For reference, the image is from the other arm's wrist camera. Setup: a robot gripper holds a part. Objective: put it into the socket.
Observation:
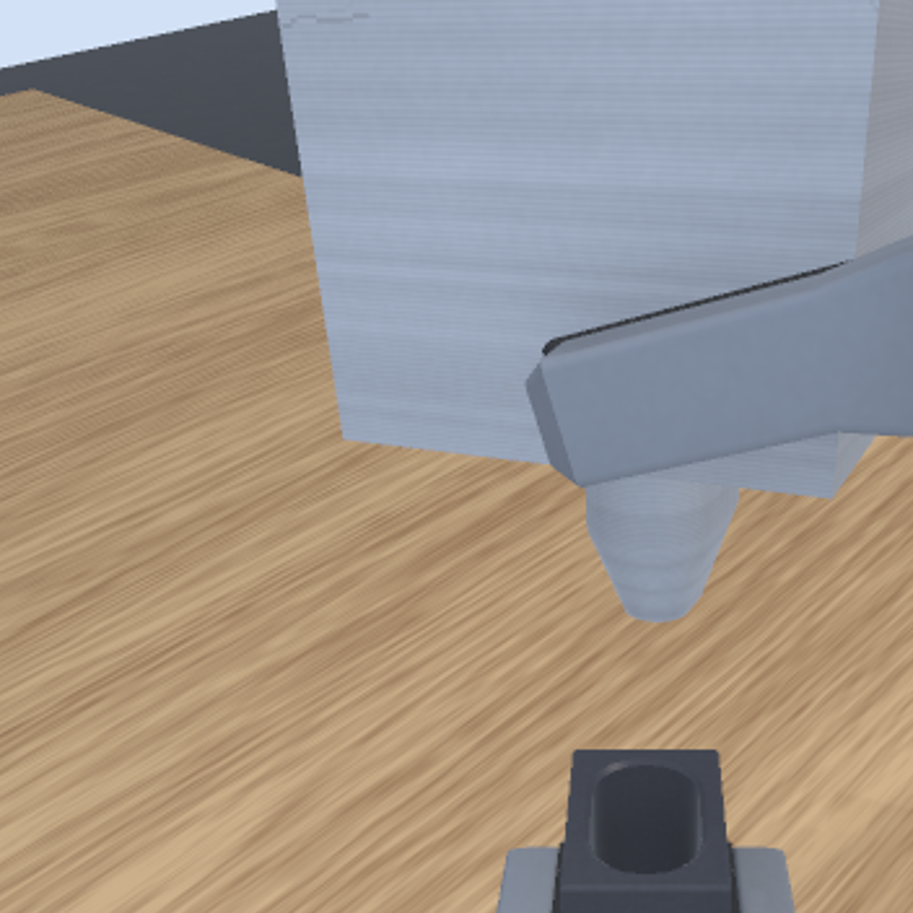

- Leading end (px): (664, 600)
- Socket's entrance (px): (645, 812)
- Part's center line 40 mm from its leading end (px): (668, 101)
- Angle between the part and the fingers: 74°
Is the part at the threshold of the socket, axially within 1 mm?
No
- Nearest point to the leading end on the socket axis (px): (645, 600)
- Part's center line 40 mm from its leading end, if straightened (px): (669, 103)
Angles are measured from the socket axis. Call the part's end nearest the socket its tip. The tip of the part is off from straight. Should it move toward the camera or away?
away
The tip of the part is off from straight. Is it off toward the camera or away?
toward
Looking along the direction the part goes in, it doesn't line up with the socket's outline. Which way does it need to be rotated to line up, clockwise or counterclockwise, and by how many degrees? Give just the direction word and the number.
counterclockwise 21
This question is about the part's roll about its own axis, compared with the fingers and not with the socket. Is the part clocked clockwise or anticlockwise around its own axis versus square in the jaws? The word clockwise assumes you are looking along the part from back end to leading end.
Clockwise
